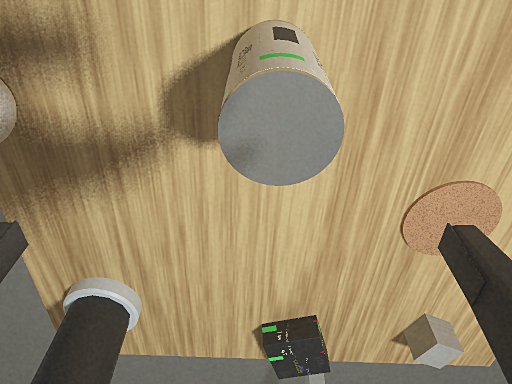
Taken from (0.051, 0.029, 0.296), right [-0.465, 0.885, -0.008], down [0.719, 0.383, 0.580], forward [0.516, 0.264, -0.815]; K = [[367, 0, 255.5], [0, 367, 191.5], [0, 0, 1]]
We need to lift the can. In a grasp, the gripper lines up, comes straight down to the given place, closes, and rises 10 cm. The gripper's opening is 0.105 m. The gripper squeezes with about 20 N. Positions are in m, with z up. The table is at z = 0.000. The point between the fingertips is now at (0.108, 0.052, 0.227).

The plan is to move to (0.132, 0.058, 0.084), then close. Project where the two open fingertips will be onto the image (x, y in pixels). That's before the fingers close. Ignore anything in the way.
(150, 103) and (324, 104)

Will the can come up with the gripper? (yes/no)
no

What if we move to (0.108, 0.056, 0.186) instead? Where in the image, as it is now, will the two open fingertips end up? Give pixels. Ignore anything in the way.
(96, 155) and (400, 157)

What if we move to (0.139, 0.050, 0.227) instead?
(1, 298) and (361, 301)

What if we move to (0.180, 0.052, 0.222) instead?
(3, 353) and (292, 356)

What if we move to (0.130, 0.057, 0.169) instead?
(101, 176) and (354, 177)
